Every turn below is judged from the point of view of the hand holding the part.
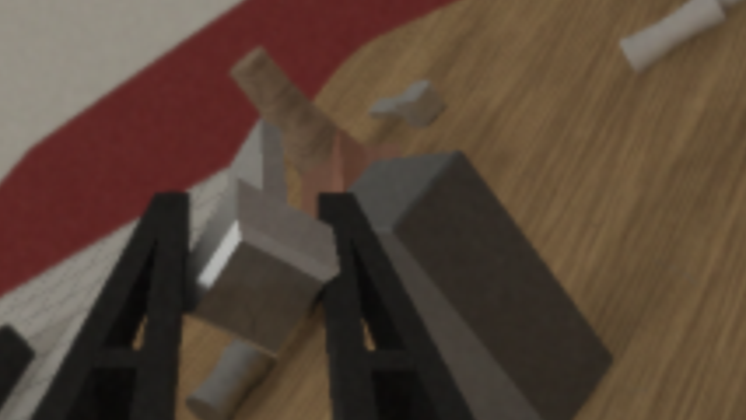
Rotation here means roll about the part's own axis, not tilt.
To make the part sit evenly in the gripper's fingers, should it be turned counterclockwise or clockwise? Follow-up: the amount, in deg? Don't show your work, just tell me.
Counterclockwise, 30 degrees
